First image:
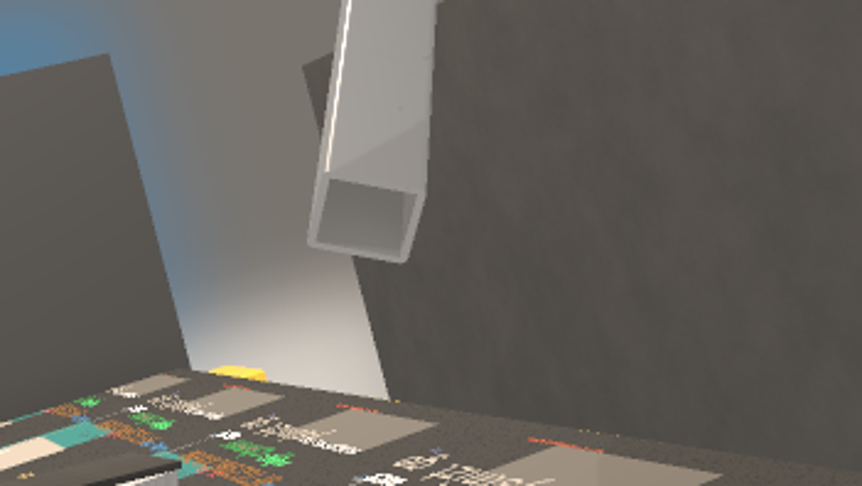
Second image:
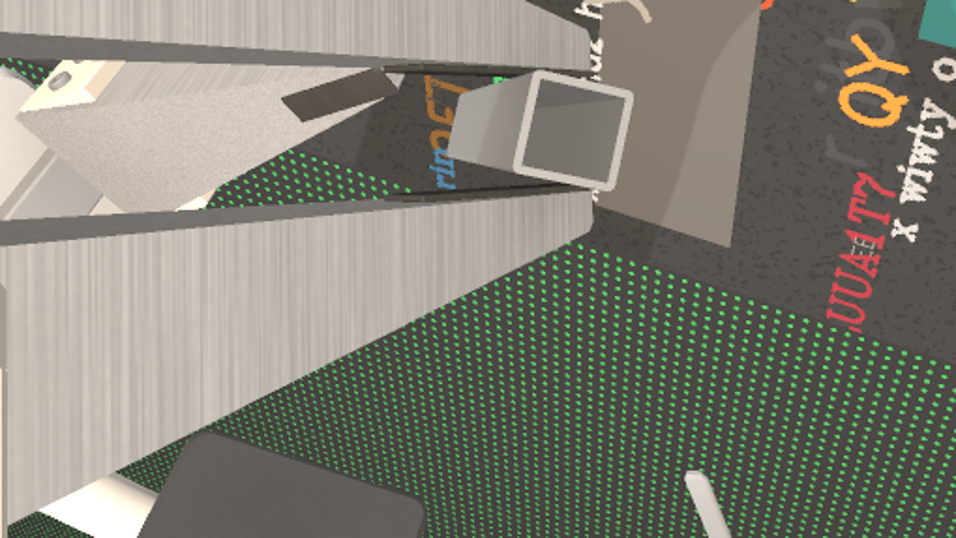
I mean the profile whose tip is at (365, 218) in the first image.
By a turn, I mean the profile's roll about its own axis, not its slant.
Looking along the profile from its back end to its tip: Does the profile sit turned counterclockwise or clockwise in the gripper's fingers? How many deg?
Clockwise, 13°
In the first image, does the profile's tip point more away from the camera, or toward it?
Toward
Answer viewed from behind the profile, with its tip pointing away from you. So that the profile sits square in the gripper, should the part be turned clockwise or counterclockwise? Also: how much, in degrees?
Counterclockwise, 13°
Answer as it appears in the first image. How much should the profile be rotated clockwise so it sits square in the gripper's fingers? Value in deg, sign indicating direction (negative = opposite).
+13
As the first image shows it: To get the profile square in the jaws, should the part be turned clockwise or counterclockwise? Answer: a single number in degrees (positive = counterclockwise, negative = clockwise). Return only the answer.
-13
